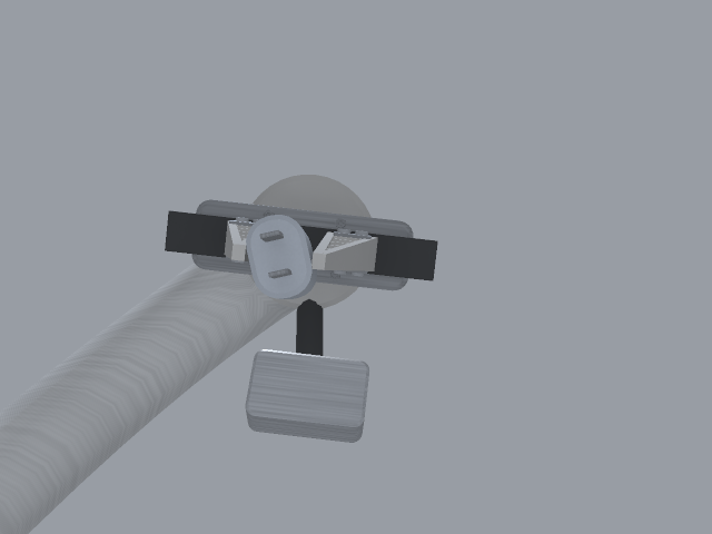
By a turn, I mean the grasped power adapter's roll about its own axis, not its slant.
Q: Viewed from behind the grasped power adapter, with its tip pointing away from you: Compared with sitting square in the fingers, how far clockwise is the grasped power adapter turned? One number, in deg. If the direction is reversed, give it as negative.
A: 19
